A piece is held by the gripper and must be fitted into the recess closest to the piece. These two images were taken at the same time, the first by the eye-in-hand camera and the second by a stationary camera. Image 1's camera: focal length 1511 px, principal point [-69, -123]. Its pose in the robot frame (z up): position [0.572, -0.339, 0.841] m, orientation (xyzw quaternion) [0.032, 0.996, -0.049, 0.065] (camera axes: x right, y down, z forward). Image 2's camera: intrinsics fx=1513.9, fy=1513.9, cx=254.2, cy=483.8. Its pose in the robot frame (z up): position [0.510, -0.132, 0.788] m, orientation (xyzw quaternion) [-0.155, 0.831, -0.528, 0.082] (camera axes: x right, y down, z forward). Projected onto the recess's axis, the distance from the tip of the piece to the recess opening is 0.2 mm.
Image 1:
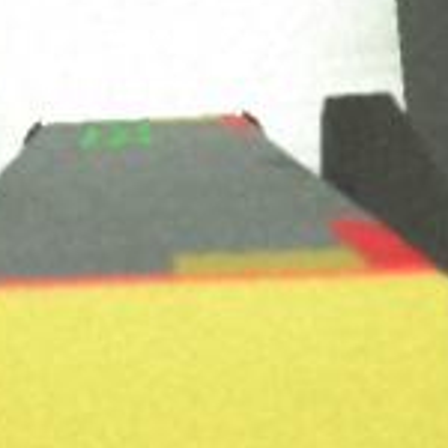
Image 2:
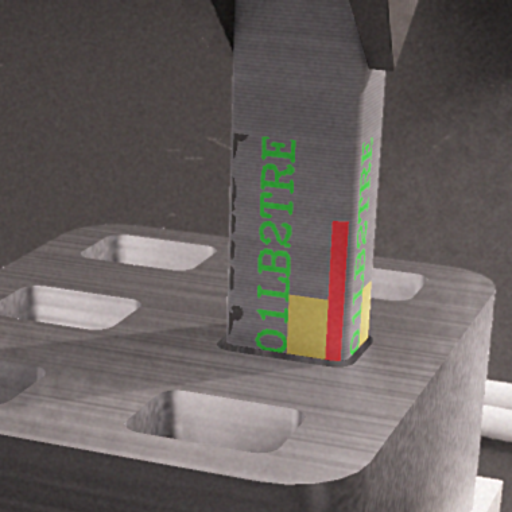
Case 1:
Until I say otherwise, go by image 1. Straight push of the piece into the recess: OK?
Yes. It's lined up and straight, so slide it straight in.
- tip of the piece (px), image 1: [146, 194]
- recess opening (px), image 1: [147, 201]
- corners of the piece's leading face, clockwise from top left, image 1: [32, 122], [251, 111], [263, 268], [42, 276]
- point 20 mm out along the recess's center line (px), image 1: [149, 235]
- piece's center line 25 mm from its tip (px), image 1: [150, 235]
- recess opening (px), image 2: [296, 341]
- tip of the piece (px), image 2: [297, 339]
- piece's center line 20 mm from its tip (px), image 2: [303, 200]
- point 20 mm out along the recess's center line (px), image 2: [301, 202]
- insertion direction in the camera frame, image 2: [-0.03, 0.90, 0.43]
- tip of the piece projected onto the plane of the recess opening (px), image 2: [297, 340]
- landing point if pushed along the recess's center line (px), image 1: [146, 194]
